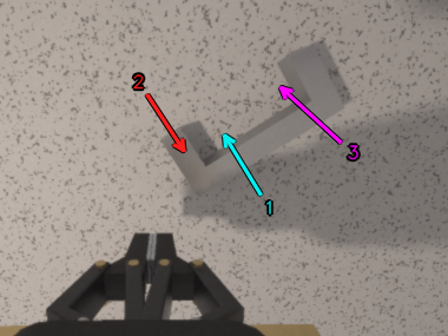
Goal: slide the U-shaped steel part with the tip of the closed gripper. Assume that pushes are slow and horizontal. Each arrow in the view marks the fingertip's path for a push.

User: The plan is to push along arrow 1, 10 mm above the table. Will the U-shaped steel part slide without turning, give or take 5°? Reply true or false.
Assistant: false

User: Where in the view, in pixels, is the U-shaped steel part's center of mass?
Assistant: (252, 132)

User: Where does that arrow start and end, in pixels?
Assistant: From (260, 194) to (224, 135)
